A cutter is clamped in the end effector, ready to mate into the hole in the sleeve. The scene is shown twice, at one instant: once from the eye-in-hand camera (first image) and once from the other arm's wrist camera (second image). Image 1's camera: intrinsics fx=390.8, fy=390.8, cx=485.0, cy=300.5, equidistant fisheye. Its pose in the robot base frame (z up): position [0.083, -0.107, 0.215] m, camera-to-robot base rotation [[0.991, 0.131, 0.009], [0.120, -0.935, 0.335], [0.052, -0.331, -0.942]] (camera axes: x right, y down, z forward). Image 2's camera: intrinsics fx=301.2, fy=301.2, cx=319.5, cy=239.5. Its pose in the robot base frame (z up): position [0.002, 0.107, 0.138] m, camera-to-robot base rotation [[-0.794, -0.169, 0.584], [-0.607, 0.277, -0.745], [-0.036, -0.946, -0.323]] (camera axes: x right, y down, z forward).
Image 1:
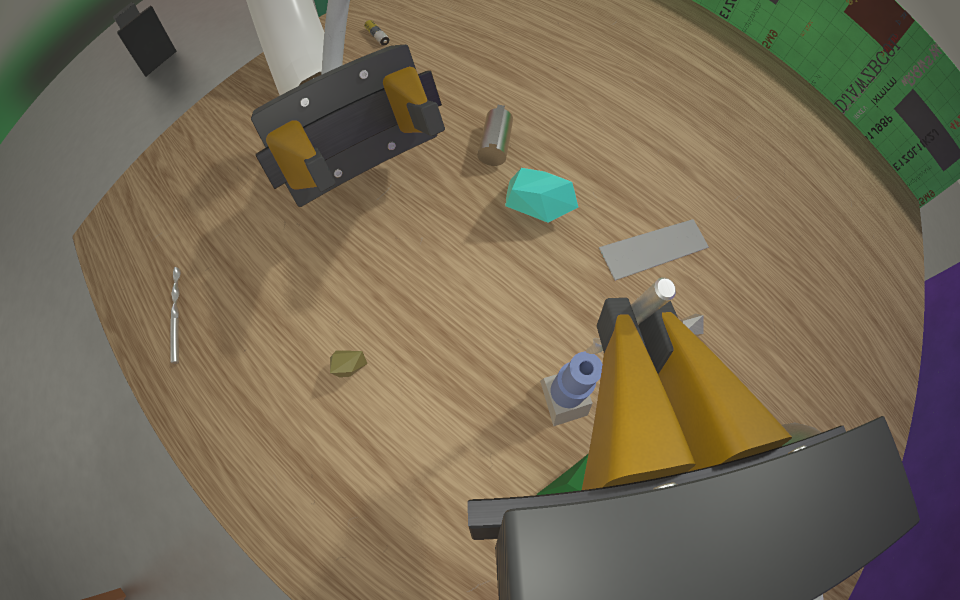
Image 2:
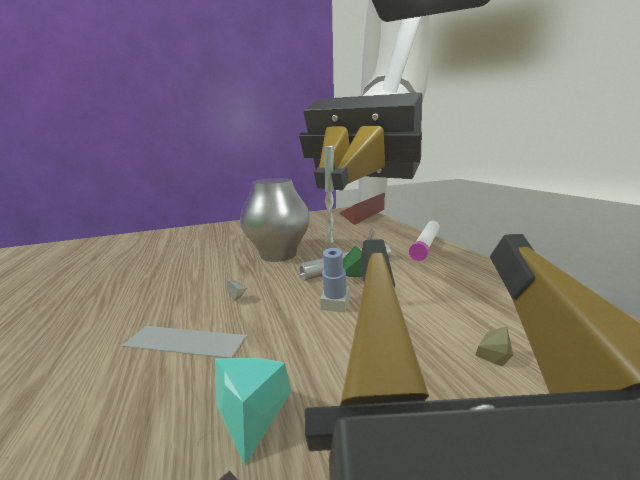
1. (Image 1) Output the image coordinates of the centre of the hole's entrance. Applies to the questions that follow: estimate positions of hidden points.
(586, 367)

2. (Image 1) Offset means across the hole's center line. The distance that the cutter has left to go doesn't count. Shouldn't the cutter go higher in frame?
No

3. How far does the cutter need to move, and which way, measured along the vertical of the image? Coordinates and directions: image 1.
4.3 mm toward the bottom

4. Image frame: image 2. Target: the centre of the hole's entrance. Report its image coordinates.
(332, 252)

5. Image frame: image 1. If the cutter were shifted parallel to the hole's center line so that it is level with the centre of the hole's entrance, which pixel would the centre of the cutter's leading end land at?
(585, 358)

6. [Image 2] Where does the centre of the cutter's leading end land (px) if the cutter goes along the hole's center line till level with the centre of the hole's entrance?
(330, 255)

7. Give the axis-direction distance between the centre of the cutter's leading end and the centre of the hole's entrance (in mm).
11.8

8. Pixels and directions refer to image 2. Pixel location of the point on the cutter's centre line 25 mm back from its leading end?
(329, 210)

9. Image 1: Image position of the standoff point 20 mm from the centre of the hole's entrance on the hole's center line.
(599, 351)

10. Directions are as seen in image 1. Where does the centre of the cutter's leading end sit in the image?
(592, 349)

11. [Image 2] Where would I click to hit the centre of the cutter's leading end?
(329, 241)

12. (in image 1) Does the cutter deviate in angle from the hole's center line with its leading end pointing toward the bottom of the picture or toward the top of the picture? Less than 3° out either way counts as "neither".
Up

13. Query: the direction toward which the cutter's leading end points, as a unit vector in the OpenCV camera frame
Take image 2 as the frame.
[0.01, 0.94, 0.34]
